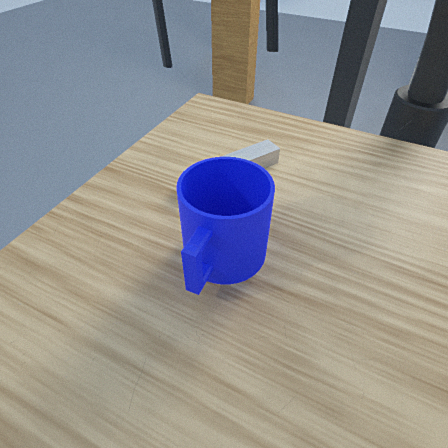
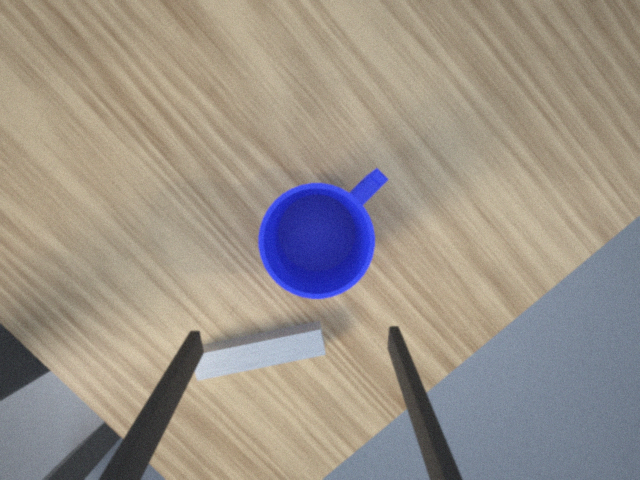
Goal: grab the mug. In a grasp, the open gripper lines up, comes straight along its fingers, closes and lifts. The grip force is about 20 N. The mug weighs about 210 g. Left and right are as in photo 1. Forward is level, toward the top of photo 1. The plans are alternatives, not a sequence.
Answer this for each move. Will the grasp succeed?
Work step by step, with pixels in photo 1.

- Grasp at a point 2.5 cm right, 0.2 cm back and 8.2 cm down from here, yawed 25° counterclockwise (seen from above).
Open fingertips: (221, 178) and (277, 141)
Their height above the table: 8.8 cm
Way in: clear.
Between the pads: nothing. They close 0.5 cm short of it.
Answer: No.

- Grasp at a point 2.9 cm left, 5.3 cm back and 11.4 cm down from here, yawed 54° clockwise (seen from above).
Open fingertips: (152, 210) and (225, 244)
Their height above the table: 5.7 cm
Way in: a finger hits the mug at (236, 215).
Answer: No.

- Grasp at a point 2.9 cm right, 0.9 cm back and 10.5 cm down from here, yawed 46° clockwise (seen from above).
Open fingertips: (216, 173) and (294, 195)
Their height above the table: 6.6 cm
Way in: a finger hits the mug at (216, 157).
Answer: No.

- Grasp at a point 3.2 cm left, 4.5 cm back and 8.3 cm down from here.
Open fingertips: (133, 203) and (225, 180)
Their height above the table: 8.7 cm
Way in: clear.
Between the pads: nothing. They close 0.3 cm short of it.
Answer: No.
